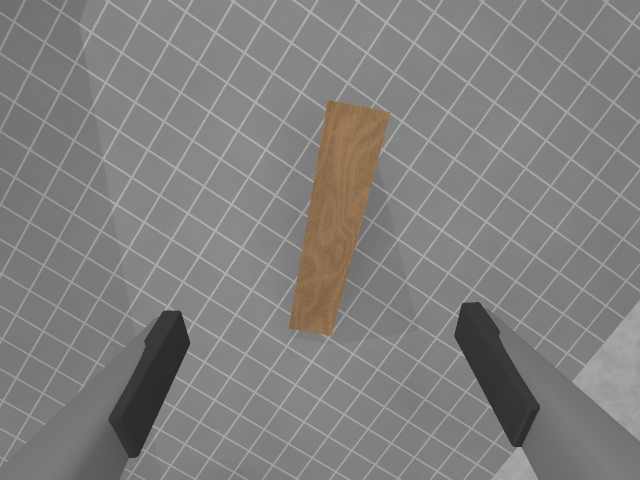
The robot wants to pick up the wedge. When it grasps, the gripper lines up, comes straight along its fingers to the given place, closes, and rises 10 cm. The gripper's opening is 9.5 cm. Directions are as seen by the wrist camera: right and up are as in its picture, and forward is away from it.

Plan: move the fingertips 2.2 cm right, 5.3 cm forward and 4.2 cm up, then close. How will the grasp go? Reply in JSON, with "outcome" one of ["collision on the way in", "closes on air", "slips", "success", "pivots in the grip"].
{"outcome": "success"}

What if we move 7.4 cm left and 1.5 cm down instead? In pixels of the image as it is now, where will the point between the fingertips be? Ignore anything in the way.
[110, 366]

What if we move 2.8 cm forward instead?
[321, 306]
